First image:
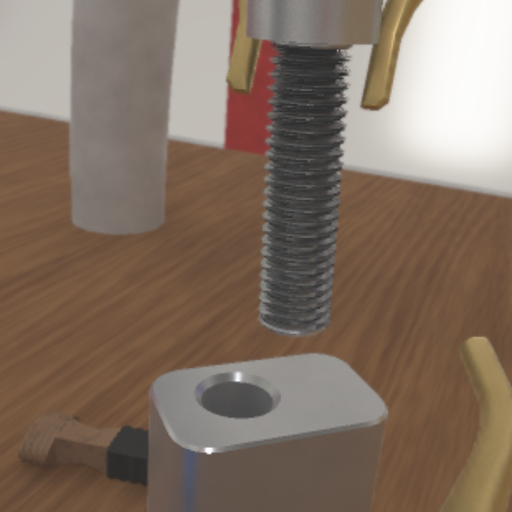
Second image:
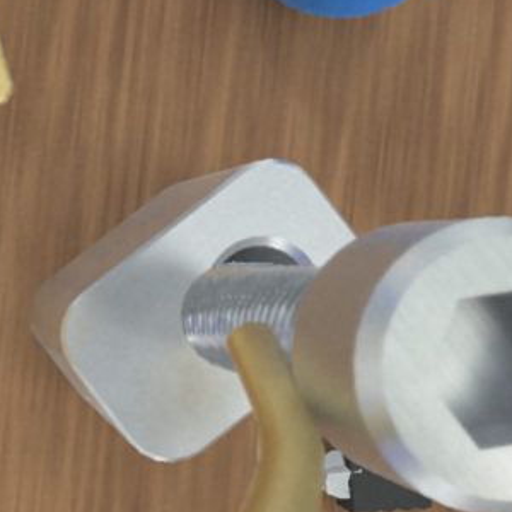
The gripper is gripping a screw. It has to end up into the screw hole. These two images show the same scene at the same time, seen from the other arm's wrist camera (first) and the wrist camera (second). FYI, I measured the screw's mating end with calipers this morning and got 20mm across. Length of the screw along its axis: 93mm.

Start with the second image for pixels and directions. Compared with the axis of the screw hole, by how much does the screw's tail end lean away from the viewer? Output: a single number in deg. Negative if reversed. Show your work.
If it were straight, the screw would be seen about 16° from end-on
It's seen about 18° from end-on
Its tail end leans 18 - 16 = 2° away from the viewer, so its tip points toward the viewer
Final answer: 2

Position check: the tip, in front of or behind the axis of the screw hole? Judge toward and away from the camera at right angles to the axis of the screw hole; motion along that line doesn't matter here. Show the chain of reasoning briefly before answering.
The second image: tip at (230, 315), screw hole at (263, 295)
The first image: tip at (293, 321), screw hole at (237, 394)
Let g be the gap along the axis, d the offset away from the second image's camera, and s the offset downward in the second image
s ≈ 5.0 mm
In the second image it looks -5.3 mm out along the axis: 0.29 g + 0.96 d - 0.03 s = -5.3
In the first image it looks 20.5 mm out along the axis: 0.85 g + 0.22 d + 0.47 s = 20.5
Solving: g = 24.7 mm, d = -12.8 mm
Final answer: in front
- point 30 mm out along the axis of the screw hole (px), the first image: (244, 298)
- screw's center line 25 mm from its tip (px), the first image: (299, 234)
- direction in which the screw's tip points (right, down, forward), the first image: [-0.05, 0.93, 0.38]
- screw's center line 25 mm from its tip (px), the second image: (278, 324)
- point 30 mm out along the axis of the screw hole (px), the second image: (313, 301)
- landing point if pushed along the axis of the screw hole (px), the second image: (198, 308)
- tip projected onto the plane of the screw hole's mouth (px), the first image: (285, 399)
